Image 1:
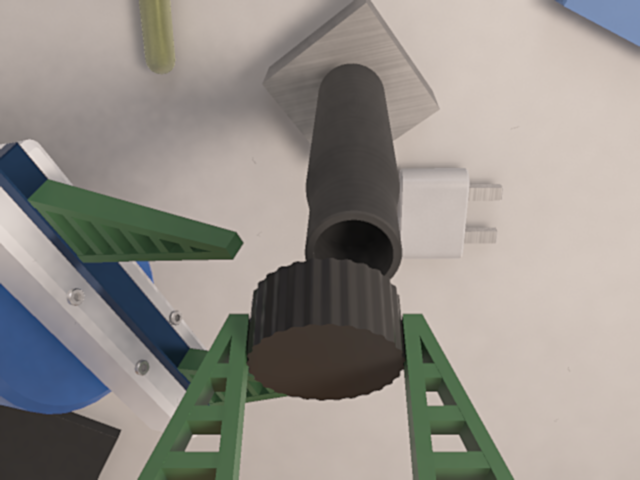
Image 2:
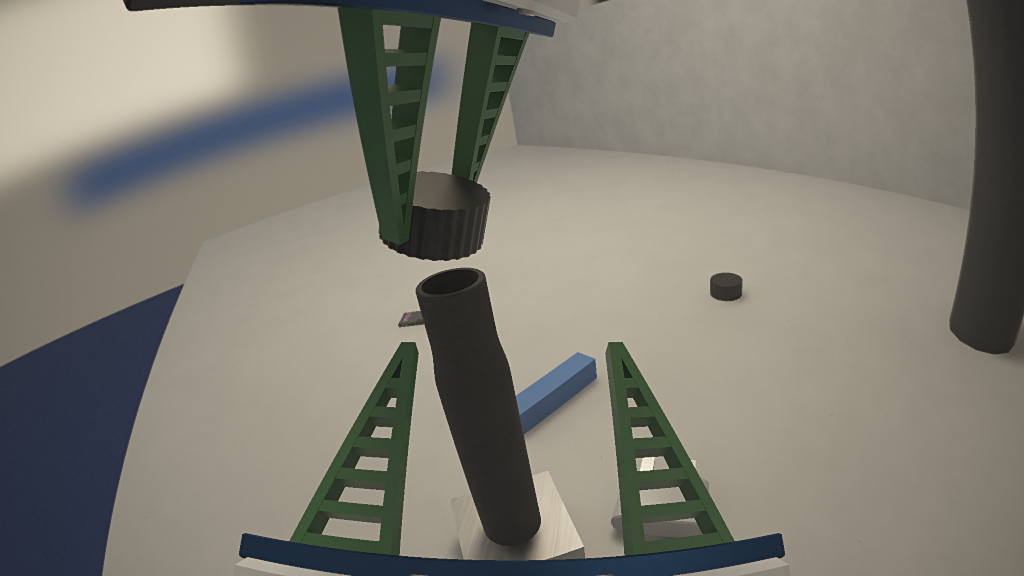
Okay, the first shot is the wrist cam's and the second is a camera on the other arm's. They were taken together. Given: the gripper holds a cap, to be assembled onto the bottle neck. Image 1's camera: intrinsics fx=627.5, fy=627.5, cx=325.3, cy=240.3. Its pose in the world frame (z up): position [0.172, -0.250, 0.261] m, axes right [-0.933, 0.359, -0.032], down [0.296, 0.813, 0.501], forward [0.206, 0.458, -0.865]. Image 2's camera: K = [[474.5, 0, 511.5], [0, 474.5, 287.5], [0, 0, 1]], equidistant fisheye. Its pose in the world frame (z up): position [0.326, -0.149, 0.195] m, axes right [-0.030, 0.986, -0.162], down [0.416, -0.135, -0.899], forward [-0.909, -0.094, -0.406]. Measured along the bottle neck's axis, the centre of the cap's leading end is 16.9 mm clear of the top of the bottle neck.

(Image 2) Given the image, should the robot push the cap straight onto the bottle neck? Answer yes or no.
No. Tilt the cap's back end 18 deg to the left and 11 deg away from the viewer, pivoting on its leading end. Shift the cap 0.0023 m to the right and 0.0052 m away from the viewer. Then push it straight on.
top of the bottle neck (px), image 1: (353, 255)
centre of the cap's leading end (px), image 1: (325, 303)
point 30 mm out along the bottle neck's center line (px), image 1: (354, 341)
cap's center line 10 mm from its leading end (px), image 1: (325, 346)
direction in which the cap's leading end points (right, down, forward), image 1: [0.00, -0.77, 0.64]
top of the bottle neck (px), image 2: (449, 281)
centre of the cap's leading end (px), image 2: (431, 235)
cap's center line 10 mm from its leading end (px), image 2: (434, 202)
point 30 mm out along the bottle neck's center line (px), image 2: (428, 185)
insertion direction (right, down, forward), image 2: [0.16, 0.90, 0.41]
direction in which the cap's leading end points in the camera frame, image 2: [-0.18, 0.85, 0.50]
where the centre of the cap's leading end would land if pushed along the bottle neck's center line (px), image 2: (443, 289)
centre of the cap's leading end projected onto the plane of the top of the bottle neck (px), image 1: (328, 258)
